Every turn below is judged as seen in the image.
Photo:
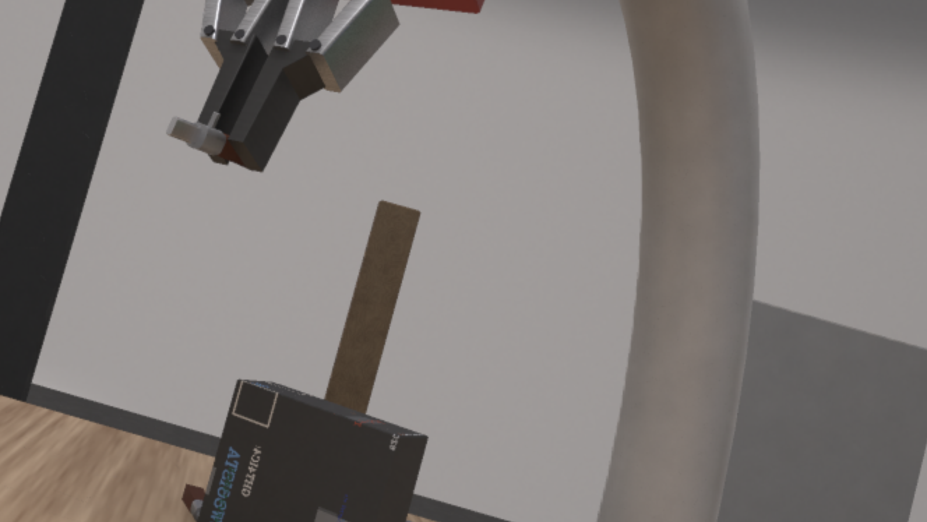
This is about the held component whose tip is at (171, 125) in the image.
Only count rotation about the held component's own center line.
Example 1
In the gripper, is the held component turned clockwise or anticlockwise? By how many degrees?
13.2° clockwise
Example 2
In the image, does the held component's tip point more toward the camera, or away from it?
Toward
